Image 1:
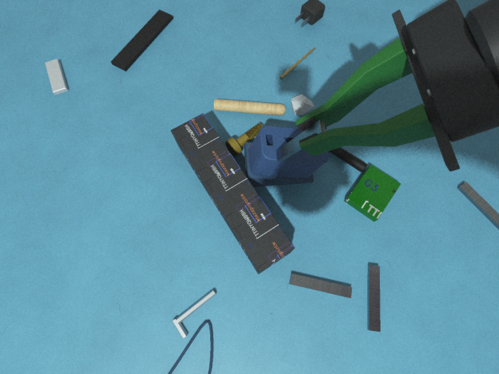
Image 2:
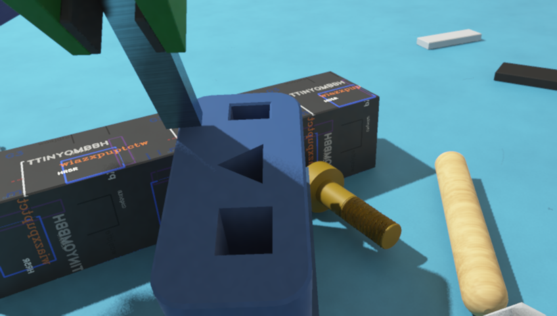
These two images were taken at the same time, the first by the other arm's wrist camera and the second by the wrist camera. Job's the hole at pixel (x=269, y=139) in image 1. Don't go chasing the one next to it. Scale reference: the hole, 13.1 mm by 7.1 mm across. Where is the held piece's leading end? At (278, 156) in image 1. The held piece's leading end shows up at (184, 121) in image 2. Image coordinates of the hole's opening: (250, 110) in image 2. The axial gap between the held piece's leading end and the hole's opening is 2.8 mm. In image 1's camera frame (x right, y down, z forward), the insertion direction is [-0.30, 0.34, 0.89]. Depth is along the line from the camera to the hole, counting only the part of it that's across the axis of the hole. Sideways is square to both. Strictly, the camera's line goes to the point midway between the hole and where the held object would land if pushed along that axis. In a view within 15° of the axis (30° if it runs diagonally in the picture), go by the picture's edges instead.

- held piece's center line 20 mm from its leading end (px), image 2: (165, 79)
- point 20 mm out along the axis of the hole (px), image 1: (276, 129)

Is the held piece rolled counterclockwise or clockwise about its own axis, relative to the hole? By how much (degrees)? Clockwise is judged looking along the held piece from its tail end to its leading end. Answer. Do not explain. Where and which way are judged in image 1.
0°
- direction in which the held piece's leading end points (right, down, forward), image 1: [-0.46, 0.27, 0.84]
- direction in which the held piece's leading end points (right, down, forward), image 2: [0.11, 0.53, 0.84]
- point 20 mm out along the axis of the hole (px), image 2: (243, 61)
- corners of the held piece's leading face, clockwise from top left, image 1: (276, 150), (280, 151), (281, 161), (277, 161)
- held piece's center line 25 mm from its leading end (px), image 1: (293, 146)
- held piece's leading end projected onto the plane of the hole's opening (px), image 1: (277, 157)
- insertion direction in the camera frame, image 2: [0.05, 0.68, 0.74]
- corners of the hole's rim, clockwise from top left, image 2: (231, 104), (269, 102), (269, 117), (229, 118)

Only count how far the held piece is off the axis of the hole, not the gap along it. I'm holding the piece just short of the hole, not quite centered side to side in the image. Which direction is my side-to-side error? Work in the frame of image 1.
Rightward.

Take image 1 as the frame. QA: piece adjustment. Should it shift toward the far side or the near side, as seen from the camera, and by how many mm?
Far side, 11.8 mm

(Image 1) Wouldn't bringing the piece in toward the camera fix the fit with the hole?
No
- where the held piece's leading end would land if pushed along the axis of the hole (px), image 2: (186, 127)

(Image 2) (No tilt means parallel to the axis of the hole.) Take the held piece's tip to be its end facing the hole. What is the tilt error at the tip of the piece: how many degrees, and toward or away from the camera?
9° away from the camera

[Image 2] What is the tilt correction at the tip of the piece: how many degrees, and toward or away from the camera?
9° toward the camera
